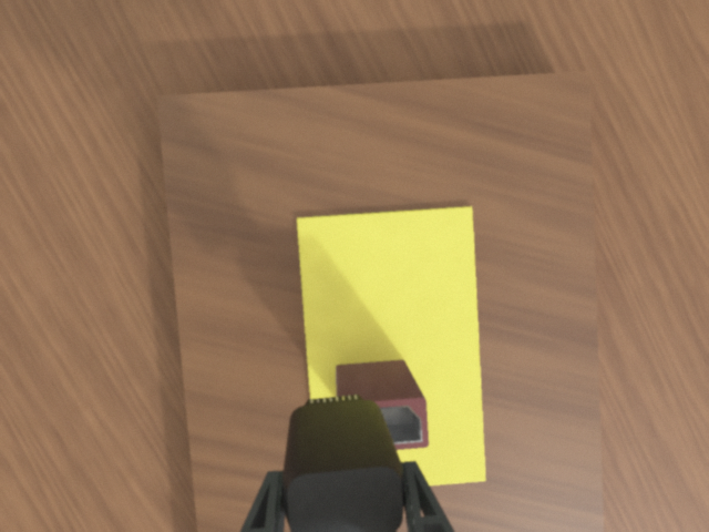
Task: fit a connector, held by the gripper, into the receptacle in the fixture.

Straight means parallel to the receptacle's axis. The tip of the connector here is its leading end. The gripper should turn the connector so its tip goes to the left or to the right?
So the tip goes to the right.

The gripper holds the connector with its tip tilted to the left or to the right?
The tip is tilted to the left.

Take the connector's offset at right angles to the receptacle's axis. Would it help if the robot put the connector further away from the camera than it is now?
Yes

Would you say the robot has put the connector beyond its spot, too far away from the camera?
No

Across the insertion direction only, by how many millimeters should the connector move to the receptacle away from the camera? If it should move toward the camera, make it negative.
+6 mm

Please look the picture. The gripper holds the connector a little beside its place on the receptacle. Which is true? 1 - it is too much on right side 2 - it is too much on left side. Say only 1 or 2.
2

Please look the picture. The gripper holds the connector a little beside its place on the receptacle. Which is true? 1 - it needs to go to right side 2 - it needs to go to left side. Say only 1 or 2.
1

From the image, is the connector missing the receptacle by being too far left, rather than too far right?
Yes
